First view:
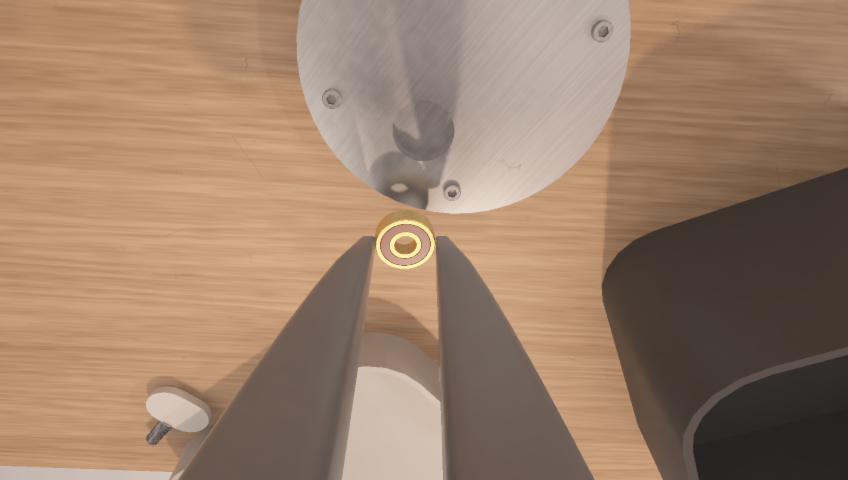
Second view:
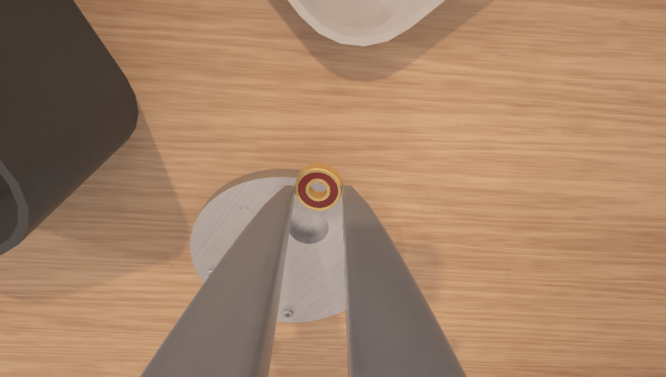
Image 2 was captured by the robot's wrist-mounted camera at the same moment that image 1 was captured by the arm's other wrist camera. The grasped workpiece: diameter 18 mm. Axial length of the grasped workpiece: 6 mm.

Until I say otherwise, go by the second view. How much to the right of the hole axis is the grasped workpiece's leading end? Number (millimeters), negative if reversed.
3.2
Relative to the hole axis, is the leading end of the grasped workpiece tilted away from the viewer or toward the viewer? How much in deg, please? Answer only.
4° away
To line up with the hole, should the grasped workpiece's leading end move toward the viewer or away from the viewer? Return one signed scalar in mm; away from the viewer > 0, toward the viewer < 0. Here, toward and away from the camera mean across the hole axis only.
29.8
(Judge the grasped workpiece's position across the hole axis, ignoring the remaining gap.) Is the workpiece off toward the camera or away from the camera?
toward the camera
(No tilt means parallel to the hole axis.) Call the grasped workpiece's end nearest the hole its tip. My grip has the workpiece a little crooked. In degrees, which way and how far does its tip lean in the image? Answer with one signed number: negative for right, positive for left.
-5°
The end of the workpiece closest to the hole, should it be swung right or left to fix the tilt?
It should be swung left.
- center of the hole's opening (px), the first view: [423, 131]
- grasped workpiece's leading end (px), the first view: [404, 235]
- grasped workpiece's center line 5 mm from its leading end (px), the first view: [405, 244]
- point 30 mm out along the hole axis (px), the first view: [423, 168]
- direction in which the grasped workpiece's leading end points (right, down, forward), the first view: [-0.08, -0.56, 0.82]
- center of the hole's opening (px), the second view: [308, 228]
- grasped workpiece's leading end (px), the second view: [319, 184]
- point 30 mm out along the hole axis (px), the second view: [304, 276]
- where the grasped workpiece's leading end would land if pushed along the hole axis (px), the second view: [320, 171]
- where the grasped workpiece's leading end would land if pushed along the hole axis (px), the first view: [405, 220]
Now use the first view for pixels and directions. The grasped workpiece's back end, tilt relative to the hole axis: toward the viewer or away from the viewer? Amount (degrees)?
5° away
